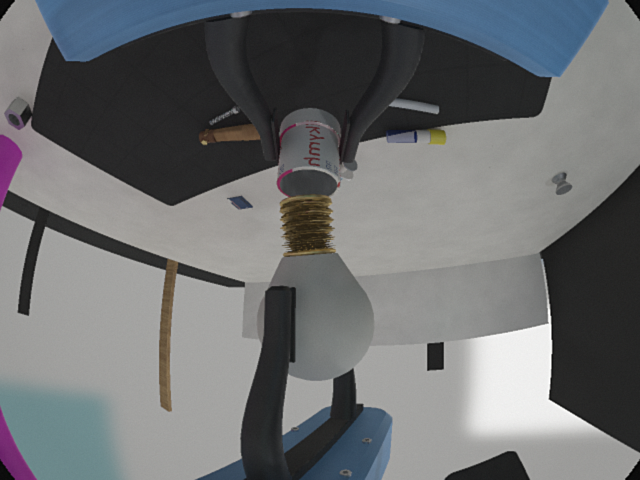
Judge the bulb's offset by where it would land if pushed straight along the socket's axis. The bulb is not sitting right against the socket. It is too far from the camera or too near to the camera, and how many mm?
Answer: Too far from the camera, by 3.7 mm.

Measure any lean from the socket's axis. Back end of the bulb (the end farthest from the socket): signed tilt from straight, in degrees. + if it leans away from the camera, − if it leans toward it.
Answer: 16°

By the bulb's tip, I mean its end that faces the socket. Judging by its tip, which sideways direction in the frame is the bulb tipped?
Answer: Left

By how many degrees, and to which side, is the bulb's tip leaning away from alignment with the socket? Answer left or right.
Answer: 6 degrees, left

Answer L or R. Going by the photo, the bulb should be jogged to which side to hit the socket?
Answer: R
